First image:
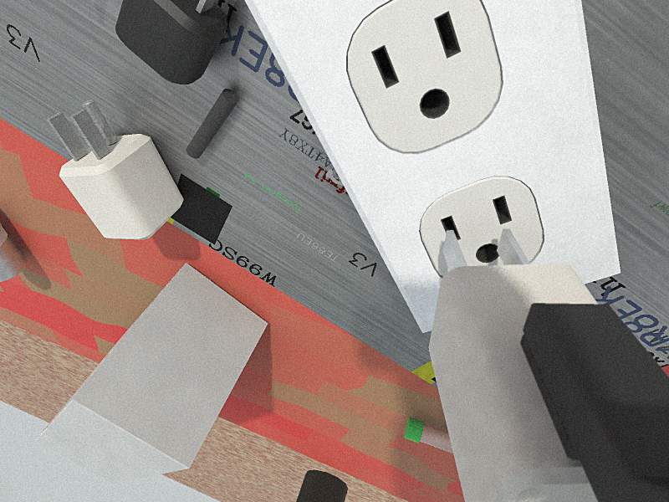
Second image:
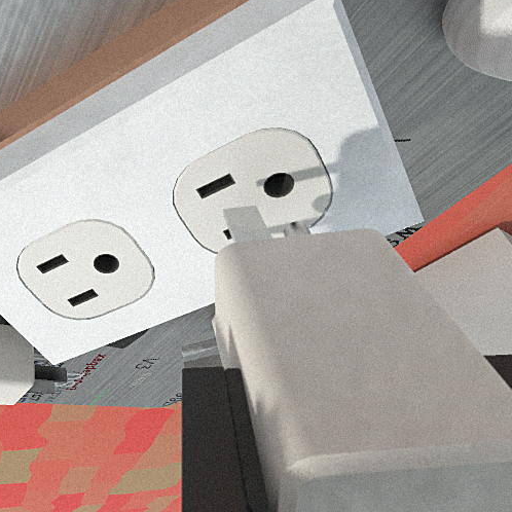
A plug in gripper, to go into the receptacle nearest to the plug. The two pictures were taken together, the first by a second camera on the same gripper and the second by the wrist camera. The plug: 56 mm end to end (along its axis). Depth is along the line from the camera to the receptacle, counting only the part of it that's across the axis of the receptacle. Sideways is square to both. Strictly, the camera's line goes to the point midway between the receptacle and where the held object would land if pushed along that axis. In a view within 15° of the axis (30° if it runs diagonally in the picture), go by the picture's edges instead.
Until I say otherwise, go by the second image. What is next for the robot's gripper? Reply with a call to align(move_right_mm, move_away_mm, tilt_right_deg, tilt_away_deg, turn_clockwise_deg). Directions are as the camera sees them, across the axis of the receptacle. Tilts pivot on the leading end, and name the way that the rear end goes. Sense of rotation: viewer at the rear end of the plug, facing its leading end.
align(-0.2, -4.3, -4, 2, -25)
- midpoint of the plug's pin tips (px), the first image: [470, 256]
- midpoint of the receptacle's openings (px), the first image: [481, 236]
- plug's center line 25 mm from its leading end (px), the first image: [506, 339]
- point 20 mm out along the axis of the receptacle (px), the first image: [505, 287]
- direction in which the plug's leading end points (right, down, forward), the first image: [-0.02, -0.62, 0.78]
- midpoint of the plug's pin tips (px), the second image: [264, 233]
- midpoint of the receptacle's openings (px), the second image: [251, 197]
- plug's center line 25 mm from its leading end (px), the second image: [308, 322]
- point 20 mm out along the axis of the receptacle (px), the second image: [273, 261]
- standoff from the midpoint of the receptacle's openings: 7 mm
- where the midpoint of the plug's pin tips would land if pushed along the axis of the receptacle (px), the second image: [257, 212]
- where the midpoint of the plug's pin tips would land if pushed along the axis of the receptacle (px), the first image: [464, 240]
